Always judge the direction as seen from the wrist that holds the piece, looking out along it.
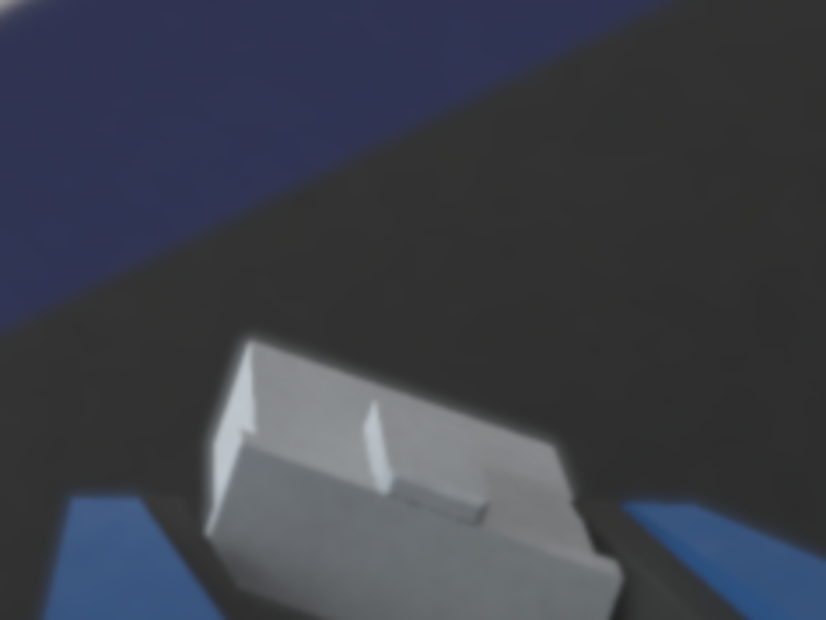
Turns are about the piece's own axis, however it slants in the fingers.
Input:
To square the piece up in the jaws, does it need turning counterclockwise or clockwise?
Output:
Counterclockwise
